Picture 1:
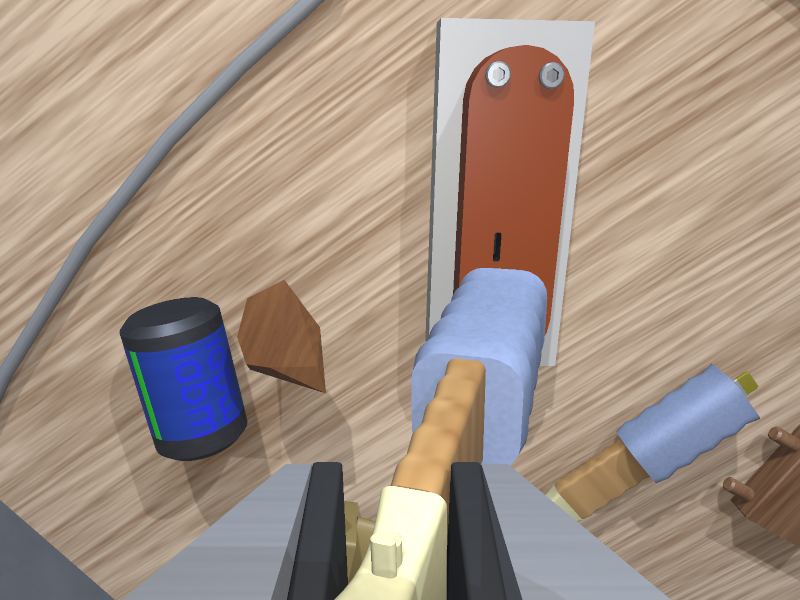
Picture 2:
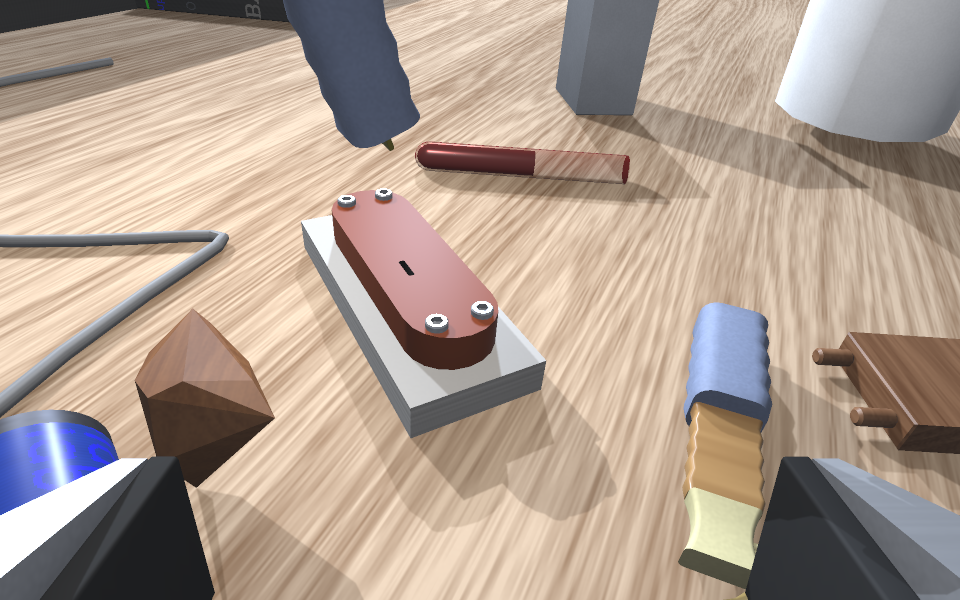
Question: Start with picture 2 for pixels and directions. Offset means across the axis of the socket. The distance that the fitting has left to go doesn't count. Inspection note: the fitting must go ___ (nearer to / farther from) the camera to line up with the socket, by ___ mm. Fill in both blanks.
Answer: Farther from, 3.4 mm
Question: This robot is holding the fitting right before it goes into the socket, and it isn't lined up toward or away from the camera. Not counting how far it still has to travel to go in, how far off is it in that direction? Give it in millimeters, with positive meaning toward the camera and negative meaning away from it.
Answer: +3.4 mm
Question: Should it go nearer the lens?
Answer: No
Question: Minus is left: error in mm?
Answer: -3.5 mm
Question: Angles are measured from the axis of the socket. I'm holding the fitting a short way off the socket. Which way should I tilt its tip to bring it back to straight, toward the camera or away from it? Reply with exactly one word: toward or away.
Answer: toward
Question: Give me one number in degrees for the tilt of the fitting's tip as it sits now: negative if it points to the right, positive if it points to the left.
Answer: -17.0°
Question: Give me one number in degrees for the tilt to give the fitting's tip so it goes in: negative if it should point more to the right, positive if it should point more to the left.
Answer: +17.0°
